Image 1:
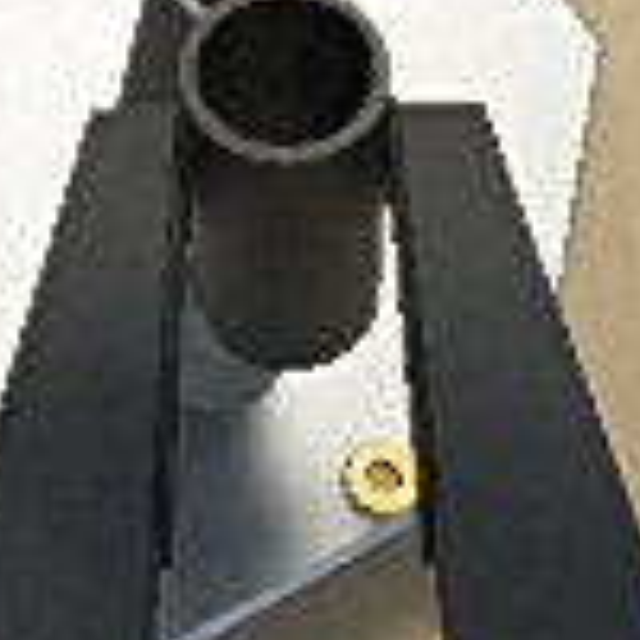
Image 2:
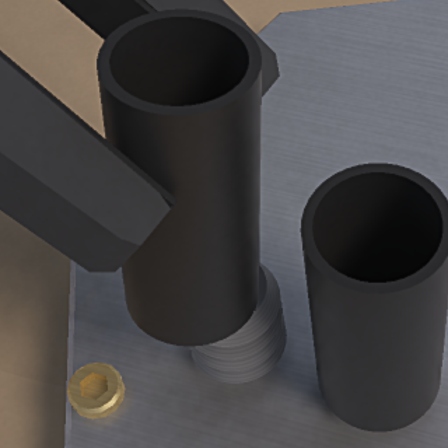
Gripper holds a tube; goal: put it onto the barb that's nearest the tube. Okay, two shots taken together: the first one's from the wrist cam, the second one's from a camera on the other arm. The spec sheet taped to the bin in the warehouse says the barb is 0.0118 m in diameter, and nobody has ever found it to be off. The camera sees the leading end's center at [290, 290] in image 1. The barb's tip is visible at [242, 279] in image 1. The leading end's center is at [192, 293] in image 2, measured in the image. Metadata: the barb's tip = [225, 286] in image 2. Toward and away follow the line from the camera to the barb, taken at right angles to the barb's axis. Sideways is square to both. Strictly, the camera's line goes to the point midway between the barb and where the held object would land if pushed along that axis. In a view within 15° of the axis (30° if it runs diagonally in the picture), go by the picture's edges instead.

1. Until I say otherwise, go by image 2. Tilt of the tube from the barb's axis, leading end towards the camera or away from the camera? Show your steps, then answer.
If it were straight, the tube would be seen about 30° from end-on
It's seen about 39° from end-on
Its upper end leans 39 - 30 = 9° away from the camera, so its leading end points towards the camera
Final answer: Towards
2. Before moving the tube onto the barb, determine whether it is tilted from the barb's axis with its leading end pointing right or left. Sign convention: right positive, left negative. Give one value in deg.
-8
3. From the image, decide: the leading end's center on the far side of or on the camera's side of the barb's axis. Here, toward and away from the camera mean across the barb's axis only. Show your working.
Image 2: leading end at [192, 293], barb at [225, 286]
Image 1: leading end at [290, 290], barb at [242, 279]
Let g be the gap along the axis, d the offset away from image 2's camera, and s the offset to the right in image 2
s ≈ -3.7 mm
In image 2 it looks 0.1 mm out along the axis: 0.5 g + 0.87 d + 0.03 s = 0.1
In image 1 it looks 0.5 mm out along the axis: 0.47 g - 0.77 d + 0.42 s = 0.5
Solving: g = 2.5 mm, d = -1.2 mm
Final answer: Camera's side
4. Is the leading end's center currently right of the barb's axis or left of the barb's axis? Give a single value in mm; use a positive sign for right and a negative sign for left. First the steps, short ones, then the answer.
Leading end at [192, 293], barb at [225, 286]
Gap along the axis ≈ 2.4 mm
Pushed straight on, it lands at [195, 304]
Its miss has a component of 33.5 px left
Scale that way ≈ 9.05 px/mm
Offset = 33.5 / 9.05 = 3.7 mm
Final answer: -3.7
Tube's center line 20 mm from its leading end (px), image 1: [287, 164]
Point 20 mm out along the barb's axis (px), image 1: [288, 157]
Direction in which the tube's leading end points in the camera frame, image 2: [-0.04, 0.69, 0.72]
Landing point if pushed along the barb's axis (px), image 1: [284, 303]
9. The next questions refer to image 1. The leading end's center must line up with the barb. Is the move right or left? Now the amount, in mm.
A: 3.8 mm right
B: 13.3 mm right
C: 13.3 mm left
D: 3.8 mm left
D
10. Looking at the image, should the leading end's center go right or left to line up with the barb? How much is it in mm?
3.8 mm left
